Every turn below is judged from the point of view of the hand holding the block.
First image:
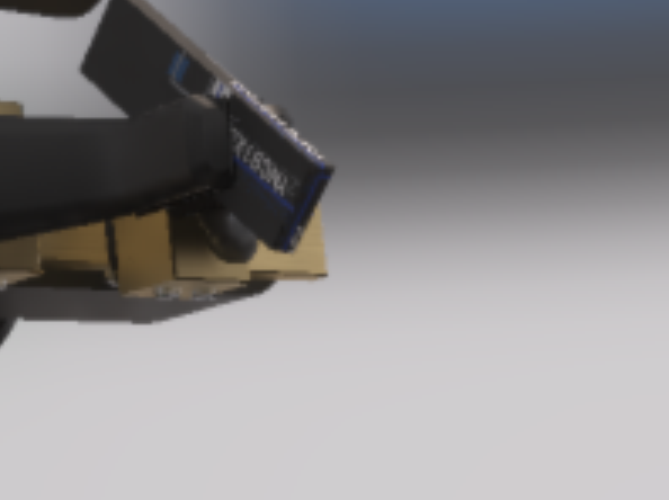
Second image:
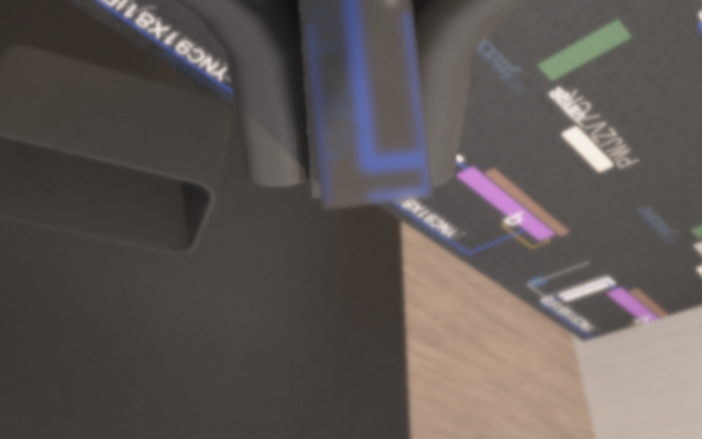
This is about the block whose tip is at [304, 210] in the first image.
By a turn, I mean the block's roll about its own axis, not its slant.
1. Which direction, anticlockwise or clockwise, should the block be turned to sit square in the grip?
clockwise

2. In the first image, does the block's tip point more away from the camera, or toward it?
toward
